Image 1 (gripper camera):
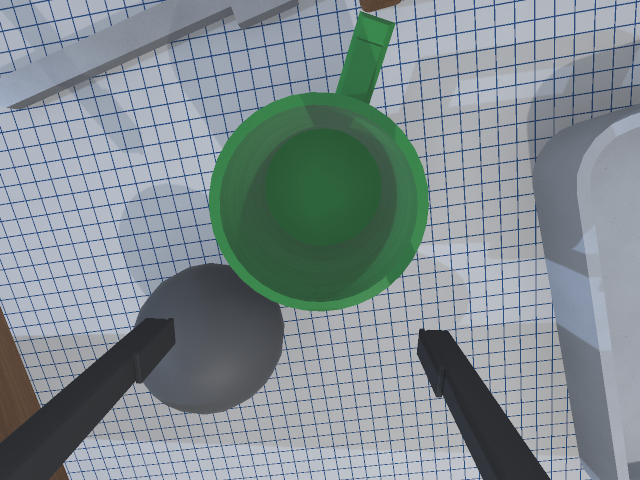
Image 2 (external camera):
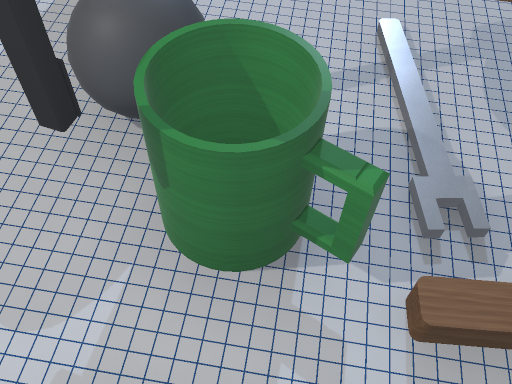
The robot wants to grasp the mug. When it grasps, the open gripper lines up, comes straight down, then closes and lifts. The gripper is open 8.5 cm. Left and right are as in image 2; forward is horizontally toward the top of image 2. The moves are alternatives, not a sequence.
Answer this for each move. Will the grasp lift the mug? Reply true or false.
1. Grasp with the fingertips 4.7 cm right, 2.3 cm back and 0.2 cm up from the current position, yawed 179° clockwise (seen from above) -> false
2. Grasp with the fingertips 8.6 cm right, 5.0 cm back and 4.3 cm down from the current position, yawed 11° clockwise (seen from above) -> true
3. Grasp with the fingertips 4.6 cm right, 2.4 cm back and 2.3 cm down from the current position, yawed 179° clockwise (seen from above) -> true
